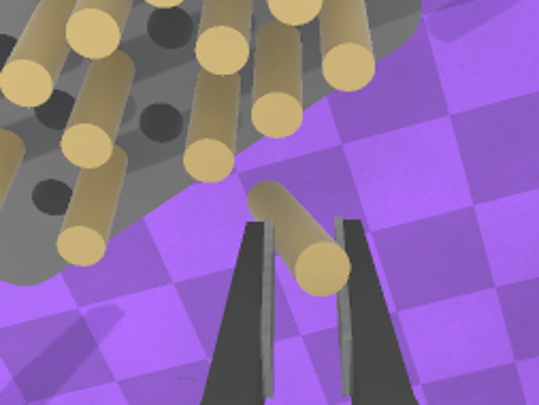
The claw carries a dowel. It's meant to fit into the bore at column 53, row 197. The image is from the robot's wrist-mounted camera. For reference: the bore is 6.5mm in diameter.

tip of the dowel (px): (268, 201)
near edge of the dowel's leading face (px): (271, 179)
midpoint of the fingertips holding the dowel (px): (304, 244)
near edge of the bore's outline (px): (55, 179)
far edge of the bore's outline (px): (50, 215)
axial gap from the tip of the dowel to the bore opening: 5.9 mm
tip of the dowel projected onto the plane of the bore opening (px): (268, 180)
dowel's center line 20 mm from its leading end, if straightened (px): (265, 283)

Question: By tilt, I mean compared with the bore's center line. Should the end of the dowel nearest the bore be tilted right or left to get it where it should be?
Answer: right

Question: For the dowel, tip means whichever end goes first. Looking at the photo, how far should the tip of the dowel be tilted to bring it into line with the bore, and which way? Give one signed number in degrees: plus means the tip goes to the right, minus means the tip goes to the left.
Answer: 5.8°

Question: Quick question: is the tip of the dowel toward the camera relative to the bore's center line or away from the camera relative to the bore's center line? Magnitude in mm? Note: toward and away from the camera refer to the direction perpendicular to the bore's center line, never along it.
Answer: 10.3 mm toward

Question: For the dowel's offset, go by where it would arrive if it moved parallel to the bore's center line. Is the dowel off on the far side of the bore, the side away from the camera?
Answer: No

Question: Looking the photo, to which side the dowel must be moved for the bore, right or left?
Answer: Left

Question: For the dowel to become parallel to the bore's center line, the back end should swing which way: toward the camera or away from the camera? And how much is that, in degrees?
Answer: 22.0° away

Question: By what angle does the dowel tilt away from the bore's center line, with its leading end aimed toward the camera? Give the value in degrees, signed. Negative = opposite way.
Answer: -22.0
